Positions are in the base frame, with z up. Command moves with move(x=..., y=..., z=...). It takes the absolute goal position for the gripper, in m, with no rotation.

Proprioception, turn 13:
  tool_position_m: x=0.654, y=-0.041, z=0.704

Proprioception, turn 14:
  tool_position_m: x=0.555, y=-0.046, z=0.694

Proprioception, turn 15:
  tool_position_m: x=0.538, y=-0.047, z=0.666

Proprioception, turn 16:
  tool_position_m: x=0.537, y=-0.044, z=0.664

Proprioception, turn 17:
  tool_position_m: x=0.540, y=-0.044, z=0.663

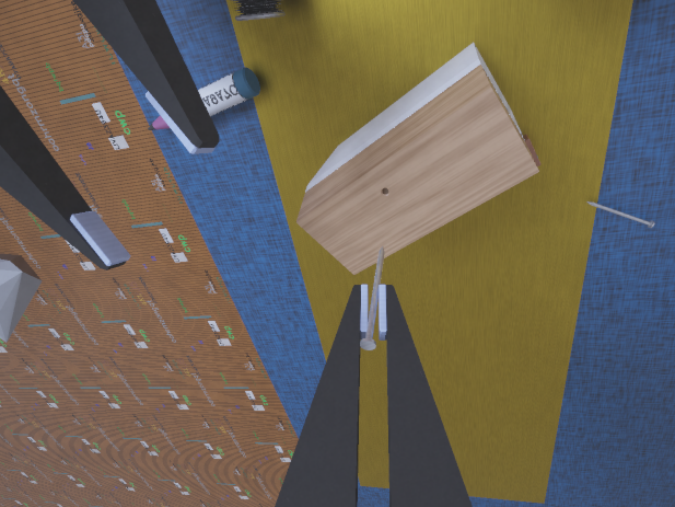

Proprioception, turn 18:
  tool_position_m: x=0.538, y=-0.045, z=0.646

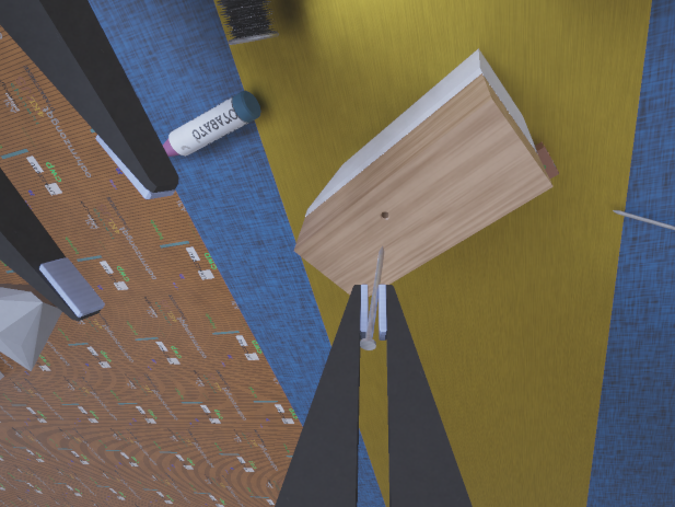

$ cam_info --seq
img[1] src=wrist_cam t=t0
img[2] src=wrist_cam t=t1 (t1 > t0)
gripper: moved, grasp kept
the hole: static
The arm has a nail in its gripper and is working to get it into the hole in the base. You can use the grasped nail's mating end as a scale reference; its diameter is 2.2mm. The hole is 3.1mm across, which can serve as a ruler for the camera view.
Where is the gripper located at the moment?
x=0.538, y=-0.045, z=0.646
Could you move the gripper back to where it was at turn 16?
move(x=0.537, y=-0.044, z=0.664)
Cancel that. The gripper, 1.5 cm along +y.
move(x=0.538, y=-0.030, z=0.646)
